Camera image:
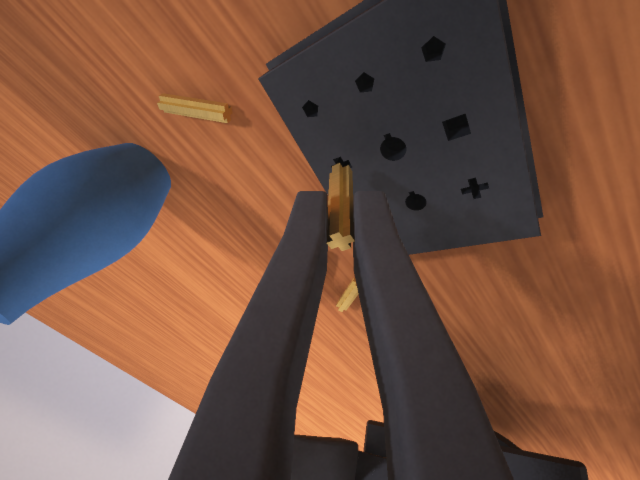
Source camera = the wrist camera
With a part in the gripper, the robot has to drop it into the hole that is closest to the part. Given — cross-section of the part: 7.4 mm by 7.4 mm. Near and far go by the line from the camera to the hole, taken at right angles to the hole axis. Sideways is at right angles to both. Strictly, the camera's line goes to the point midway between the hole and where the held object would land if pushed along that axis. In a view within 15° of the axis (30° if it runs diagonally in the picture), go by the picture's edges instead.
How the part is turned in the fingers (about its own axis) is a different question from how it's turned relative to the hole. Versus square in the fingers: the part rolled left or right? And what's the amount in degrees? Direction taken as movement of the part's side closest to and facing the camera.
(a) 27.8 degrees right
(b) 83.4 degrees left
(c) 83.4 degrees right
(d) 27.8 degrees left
d
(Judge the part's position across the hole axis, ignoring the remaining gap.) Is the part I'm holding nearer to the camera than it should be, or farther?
It's nearer than it should be.
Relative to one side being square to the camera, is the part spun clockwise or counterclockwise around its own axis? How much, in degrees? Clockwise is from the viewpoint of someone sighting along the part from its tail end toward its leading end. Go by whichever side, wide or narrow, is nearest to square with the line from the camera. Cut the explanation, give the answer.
27.8 degrees counterclockwise
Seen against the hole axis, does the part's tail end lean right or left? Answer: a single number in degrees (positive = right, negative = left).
15.2
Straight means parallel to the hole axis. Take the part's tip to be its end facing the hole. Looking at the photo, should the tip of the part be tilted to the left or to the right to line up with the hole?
To the right.
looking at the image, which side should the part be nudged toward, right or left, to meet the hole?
left
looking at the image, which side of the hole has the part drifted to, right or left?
right
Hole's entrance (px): (341, 166)
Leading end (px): (340, 172)
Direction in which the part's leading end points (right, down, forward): [0.04, -0.74, 0.68]
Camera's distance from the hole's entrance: 12.3 cm
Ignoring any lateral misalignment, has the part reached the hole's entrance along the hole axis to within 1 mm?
No
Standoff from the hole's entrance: 9.3 mm
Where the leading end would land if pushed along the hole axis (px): (347, 158)
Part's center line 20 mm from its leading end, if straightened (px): (323, 207)
